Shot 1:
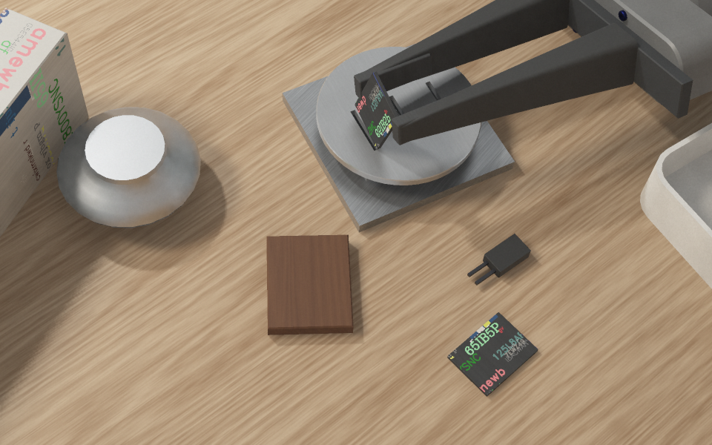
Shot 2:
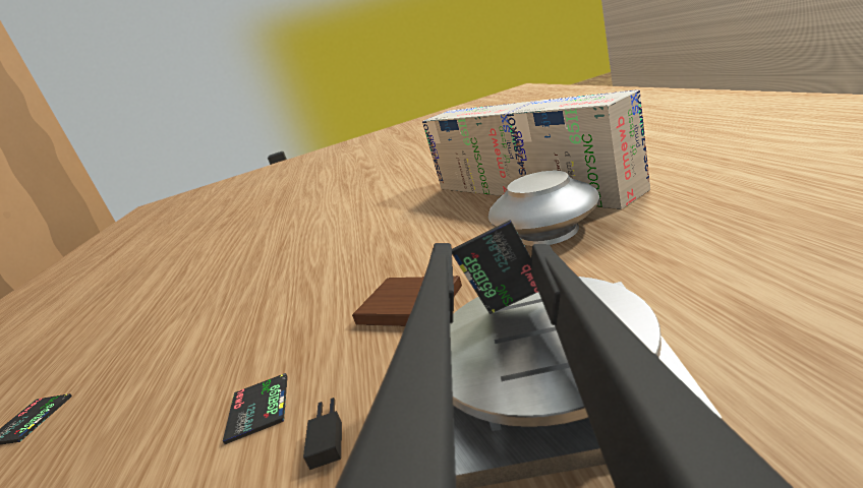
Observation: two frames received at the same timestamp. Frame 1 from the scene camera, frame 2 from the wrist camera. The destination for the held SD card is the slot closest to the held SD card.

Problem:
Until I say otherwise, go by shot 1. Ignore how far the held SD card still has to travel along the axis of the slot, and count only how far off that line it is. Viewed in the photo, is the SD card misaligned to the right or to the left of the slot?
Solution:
Right
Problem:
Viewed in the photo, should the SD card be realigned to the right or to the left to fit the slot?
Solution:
Left
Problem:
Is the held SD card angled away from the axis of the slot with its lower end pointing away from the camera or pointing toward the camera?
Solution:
away
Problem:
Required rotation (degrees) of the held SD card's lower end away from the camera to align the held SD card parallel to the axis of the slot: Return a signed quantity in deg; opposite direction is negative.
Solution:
-9
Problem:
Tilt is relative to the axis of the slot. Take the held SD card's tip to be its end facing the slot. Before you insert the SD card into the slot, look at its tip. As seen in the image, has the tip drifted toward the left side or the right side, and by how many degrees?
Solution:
The left side, 12 degrees
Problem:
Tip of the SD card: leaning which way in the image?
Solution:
Left
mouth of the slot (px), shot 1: (364, 130)
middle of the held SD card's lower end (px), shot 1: (367, 126)
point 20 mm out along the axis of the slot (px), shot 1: (367, 104)
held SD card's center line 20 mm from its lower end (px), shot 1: (379, 107)
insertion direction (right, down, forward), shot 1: [-0.05, 0.51, 0.86]
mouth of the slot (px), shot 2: (520, 305)
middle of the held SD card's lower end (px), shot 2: (517, 300)
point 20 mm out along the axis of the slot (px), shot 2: (509, 259)
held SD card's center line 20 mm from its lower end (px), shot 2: (494, 261)
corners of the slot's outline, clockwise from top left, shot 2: (489, 310), (551, 296), (552, 299), (489, 313)
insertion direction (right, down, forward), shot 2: [0.27, 0.89, 0.37]
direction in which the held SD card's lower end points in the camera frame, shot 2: [0.49, 0.76, 0.42]
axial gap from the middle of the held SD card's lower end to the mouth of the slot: 3.0 mm
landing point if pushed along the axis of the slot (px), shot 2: (519, 306)
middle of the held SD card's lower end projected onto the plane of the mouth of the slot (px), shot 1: (367, 130)
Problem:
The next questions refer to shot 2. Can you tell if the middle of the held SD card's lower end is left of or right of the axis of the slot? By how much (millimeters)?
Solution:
0.6 mm left
